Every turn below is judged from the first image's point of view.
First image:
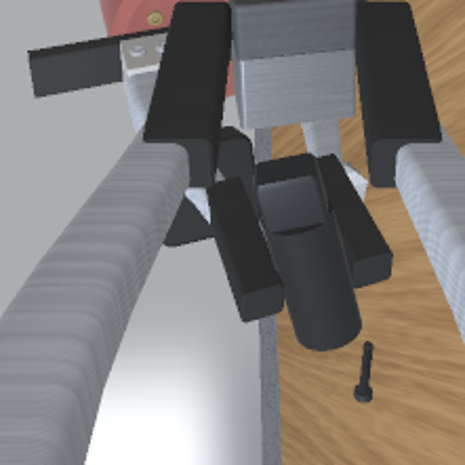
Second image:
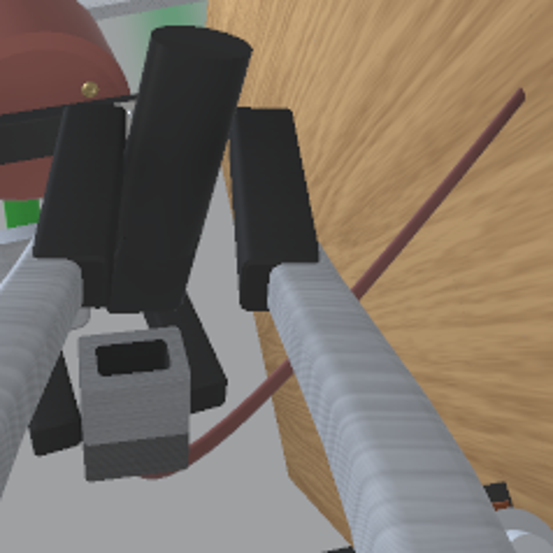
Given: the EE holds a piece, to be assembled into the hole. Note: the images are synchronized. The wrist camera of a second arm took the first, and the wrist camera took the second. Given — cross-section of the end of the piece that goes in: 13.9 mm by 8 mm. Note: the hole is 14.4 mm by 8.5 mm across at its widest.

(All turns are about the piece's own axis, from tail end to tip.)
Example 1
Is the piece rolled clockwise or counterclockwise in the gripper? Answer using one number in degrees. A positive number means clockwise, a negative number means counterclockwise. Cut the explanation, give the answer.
18
